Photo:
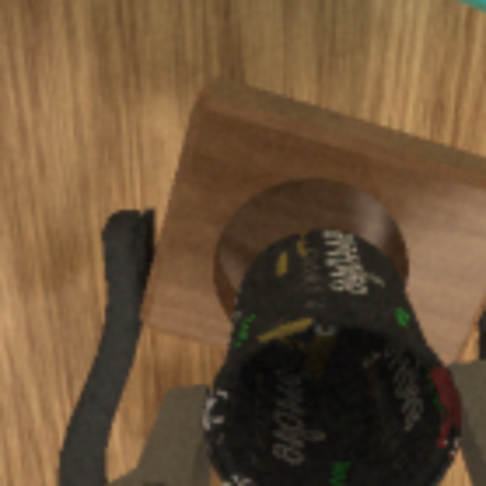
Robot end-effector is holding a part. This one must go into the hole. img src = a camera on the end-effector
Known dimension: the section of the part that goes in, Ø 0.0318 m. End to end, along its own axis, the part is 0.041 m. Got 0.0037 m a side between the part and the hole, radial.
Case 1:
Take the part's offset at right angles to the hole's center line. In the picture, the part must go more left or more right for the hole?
More left

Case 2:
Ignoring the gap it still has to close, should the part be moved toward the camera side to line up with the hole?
Yes

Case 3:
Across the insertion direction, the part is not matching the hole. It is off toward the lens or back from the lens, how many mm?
Back from the lens, 2.1 mm.
